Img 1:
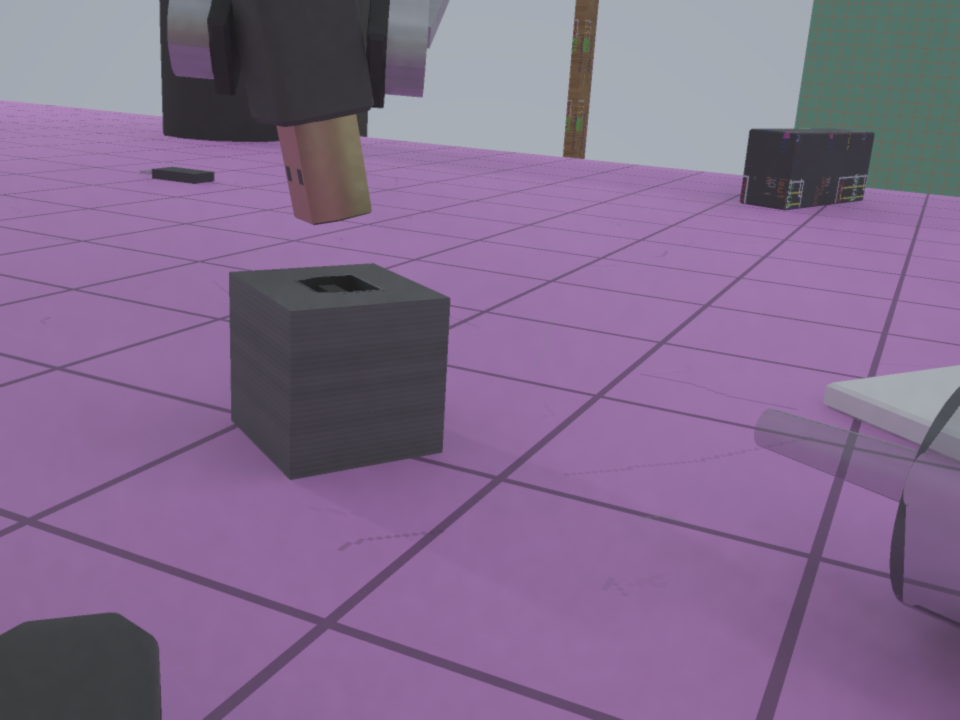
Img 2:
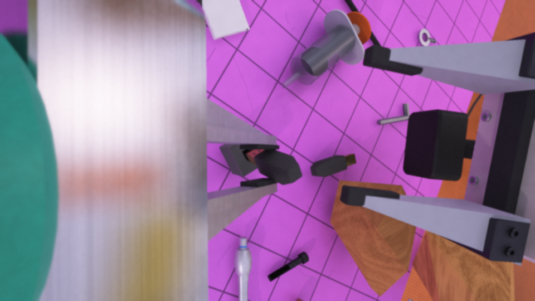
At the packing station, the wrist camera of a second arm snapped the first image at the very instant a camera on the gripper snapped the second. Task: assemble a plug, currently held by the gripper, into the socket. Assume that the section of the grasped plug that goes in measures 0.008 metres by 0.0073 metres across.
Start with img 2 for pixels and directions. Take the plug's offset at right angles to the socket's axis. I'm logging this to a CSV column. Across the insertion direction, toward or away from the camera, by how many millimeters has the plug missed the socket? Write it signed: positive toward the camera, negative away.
1.6
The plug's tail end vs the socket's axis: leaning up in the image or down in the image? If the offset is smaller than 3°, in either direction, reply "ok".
Down
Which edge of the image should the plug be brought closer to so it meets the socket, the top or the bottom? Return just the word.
top
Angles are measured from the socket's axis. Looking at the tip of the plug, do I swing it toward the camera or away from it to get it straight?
Away
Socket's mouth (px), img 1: (336, 284)
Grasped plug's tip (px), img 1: (331, 215)
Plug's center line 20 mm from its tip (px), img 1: (300, 44)
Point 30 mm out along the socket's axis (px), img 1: (341, 26)
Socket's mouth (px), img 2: (250, 153)
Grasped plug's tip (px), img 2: (253, 155)
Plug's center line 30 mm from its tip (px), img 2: (283, 168)
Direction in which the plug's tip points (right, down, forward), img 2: [-0.52, -0.19, 0.83]
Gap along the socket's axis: 8.2 mm
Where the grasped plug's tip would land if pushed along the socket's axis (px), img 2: (248, 155)
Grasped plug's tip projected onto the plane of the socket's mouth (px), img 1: (330, 281)
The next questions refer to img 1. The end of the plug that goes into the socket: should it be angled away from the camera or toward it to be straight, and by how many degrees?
Toward the camera, 4.2°
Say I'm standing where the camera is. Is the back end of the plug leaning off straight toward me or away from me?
Toward
